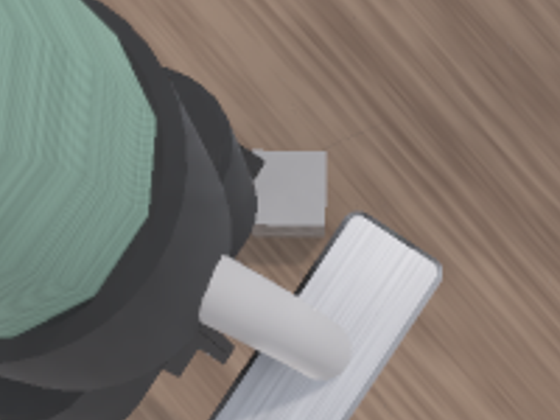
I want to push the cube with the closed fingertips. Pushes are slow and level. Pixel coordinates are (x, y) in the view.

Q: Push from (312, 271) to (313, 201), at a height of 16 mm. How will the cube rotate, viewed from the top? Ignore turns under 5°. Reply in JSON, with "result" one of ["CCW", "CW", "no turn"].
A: {"result": "CCW"}

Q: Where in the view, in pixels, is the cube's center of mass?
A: (288, 194)

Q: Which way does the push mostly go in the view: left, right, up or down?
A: up
